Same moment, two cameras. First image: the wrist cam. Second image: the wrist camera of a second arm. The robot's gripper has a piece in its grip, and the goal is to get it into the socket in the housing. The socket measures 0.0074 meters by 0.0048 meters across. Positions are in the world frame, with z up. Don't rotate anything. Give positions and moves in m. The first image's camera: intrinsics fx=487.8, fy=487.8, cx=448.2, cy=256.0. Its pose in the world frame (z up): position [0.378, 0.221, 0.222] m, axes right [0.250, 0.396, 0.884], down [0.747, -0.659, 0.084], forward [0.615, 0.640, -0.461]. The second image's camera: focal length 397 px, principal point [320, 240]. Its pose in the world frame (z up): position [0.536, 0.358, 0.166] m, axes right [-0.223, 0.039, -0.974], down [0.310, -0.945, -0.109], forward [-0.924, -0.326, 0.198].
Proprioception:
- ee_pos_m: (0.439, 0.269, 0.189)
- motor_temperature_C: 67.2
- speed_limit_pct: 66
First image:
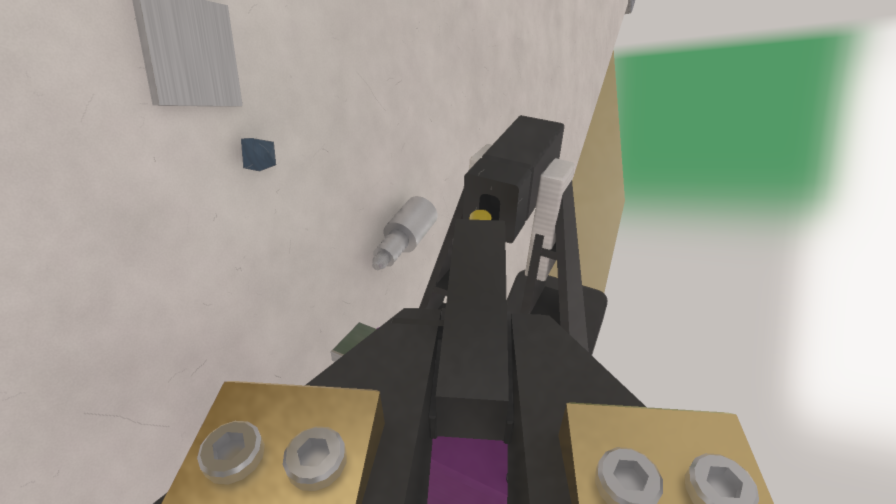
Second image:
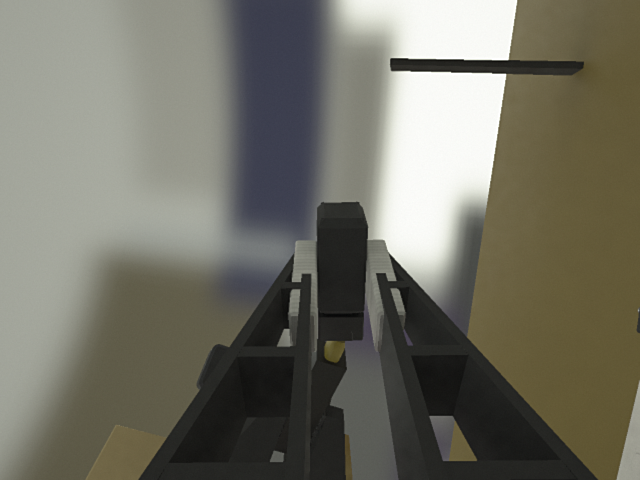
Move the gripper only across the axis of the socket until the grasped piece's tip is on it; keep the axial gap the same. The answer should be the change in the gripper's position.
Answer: (0.000, 0.000, 0.000)
